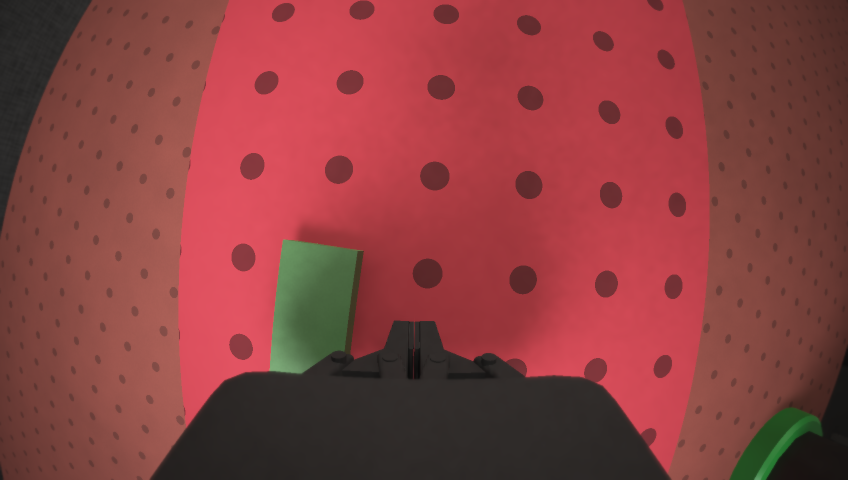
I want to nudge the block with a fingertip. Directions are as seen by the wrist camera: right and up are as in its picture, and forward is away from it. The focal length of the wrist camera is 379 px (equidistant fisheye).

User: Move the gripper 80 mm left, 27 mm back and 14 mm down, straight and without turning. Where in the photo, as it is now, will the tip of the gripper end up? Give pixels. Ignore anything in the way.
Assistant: (188, 382)

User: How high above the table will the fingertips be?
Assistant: 31 mm

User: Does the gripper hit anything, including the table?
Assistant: Yes
